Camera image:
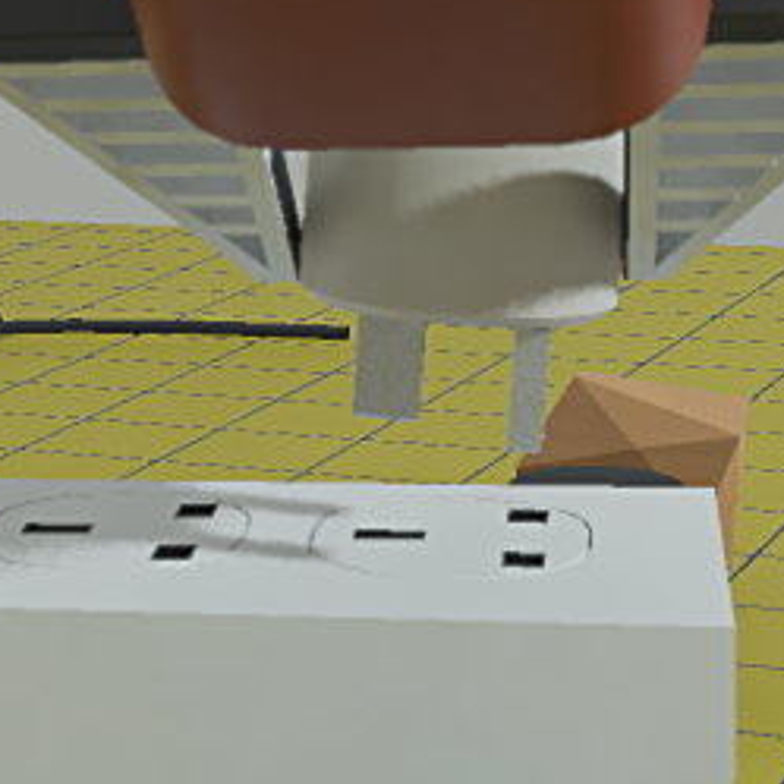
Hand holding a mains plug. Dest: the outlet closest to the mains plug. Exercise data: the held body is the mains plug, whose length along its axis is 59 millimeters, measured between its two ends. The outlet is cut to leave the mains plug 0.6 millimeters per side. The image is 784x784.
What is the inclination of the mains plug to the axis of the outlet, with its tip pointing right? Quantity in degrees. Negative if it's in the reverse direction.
-4.7

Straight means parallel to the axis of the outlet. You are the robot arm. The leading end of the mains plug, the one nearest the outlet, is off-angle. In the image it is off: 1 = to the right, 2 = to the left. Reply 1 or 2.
2

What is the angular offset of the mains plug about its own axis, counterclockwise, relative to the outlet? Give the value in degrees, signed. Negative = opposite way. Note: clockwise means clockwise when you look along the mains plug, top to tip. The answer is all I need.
-0.1

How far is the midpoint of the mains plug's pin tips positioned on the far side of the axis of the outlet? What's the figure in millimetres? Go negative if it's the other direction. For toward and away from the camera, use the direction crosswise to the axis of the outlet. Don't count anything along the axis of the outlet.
-8.8
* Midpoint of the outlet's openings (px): (449, 535)
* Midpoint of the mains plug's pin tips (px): (447, 422)
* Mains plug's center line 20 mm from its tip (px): (459, 263)
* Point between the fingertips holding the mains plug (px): (460, 260)
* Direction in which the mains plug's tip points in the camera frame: [-0.03, 0.98, 0.18]
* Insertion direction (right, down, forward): [0.05, 0.98, 0.16]
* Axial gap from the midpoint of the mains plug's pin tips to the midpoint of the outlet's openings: 16.8 mm
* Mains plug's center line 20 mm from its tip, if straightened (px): (445, 263)
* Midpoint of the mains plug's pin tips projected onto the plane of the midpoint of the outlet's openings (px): (449, 553)
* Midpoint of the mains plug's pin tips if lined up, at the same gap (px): (447, 407)
